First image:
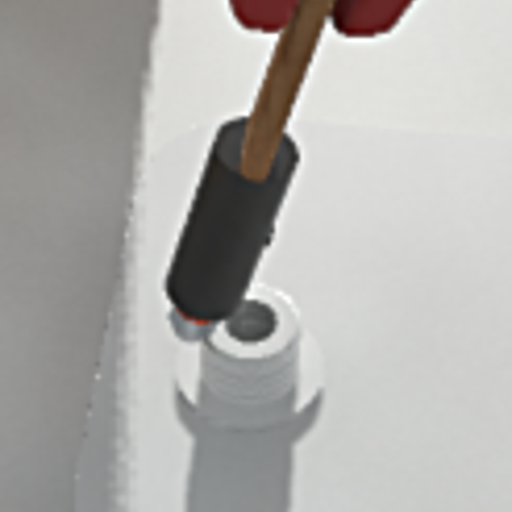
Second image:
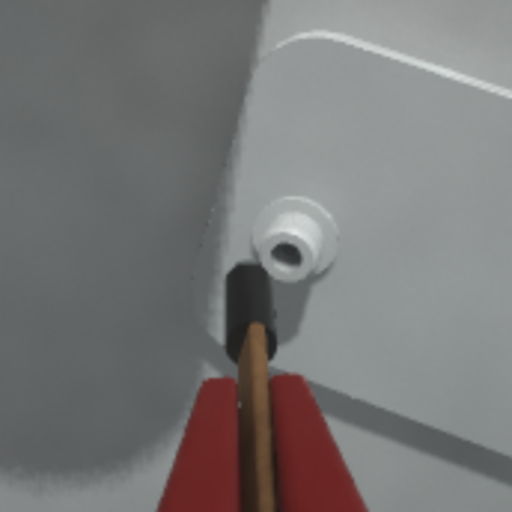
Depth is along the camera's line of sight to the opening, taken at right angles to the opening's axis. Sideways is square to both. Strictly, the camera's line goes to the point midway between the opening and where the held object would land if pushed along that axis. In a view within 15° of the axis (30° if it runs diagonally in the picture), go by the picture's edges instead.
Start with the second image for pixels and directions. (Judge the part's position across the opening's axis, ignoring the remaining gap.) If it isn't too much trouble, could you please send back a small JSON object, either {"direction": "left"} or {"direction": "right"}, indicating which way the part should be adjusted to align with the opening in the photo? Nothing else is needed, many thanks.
{"direction": "right"}
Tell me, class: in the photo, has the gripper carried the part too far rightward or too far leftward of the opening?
It has carried it too far leftward.
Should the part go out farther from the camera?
No
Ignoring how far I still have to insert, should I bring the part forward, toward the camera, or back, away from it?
I should bring it forward.
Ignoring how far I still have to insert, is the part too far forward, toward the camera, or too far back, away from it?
It's too far back.
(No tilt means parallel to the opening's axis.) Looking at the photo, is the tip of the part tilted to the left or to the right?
To the left.
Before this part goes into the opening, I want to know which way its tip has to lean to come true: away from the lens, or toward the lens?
Toward the lens
